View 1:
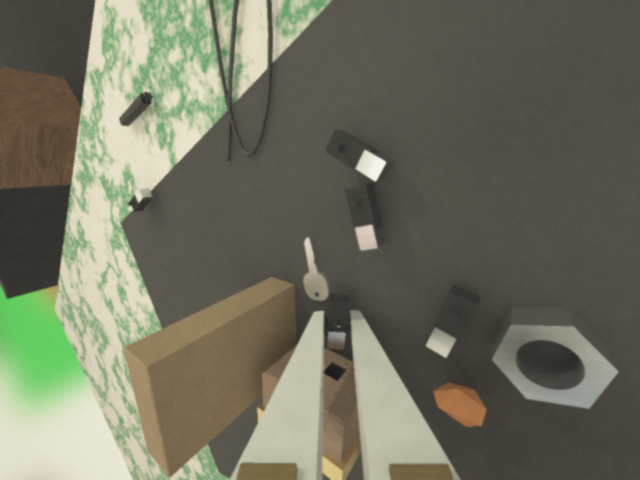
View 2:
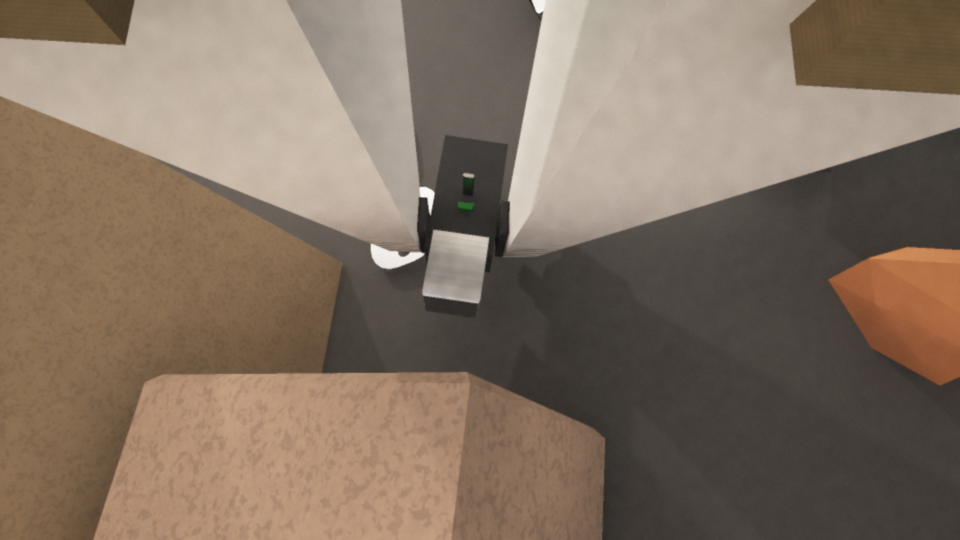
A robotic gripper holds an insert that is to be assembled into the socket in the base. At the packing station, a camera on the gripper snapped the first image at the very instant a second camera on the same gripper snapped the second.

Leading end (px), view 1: (335, 343)
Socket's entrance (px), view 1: (334, 371)
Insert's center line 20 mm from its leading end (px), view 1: (337, 315)
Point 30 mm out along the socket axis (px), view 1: (337, 329)
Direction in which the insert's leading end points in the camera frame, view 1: [-0.06, 0.95, 0.32]
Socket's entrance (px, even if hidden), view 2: (438, 409)
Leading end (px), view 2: (450, 307)
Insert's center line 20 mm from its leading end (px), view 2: (467, 205)
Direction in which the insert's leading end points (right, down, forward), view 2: [-0.13, 0.93, -0.36]
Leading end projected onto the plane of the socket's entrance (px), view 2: (436, 411)
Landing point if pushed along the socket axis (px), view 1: (333, 367)

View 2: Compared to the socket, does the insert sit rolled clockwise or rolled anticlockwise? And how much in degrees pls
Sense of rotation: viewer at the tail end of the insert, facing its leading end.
Anticlockwise, 33 degrees

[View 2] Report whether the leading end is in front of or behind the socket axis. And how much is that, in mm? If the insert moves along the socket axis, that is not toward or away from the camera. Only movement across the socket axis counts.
Behind, 2.8 mm

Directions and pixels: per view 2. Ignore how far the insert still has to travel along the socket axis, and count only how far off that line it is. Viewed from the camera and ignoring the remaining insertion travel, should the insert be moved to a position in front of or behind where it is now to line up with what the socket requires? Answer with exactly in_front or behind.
in_front

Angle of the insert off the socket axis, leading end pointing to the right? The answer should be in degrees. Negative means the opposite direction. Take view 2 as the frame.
-1

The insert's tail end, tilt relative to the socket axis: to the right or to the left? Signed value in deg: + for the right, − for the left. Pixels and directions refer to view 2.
1

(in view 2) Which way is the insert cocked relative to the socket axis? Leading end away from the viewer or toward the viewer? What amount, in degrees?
Away, 1 degree
